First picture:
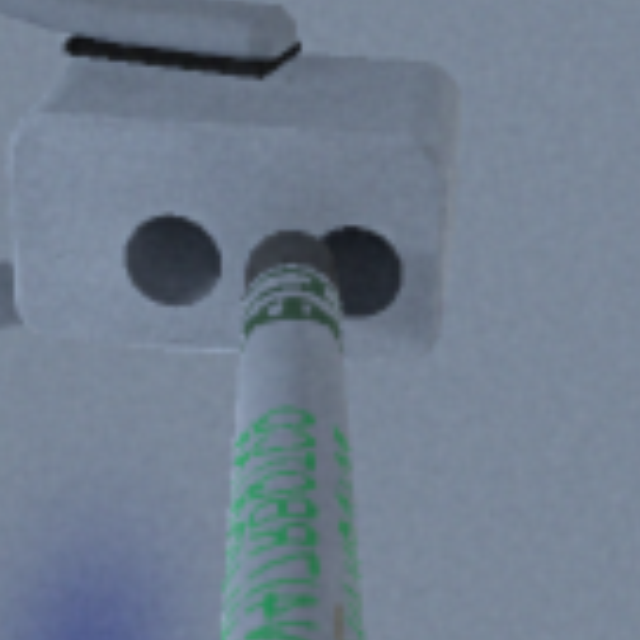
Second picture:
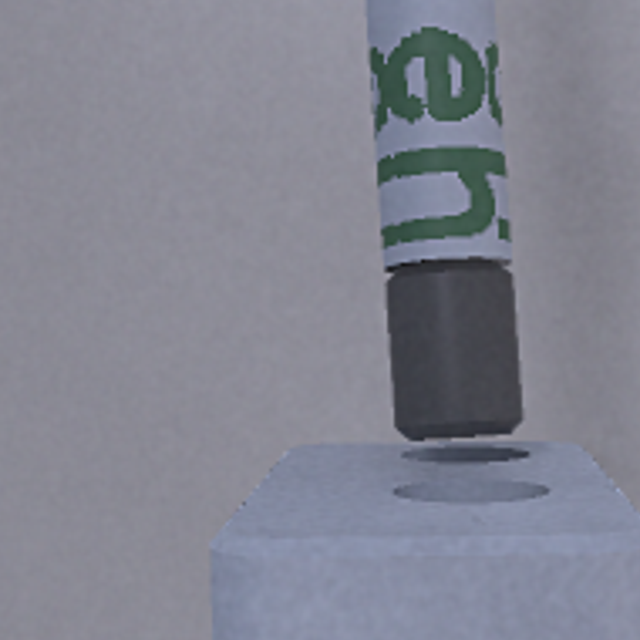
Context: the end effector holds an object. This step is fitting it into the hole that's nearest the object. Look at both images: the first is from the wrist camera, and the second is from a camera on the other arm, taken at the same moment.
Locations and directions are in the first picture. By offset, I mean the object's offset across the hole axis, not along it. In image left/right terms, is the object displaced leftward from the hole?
Yes
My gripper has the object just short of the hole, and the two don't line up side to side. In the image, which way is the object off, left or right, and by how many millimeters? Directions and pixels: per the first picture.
Left, 6.2 mm
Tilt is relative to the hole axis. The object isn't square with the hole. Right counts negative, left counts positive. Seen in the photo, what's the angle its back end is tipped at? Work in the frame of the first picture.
-6°
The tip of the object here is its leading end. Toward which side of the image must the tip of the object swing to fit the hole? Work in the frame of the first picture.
Right
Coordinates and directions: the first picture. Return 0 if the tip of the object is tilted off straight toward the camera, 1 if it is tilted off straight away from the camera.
1
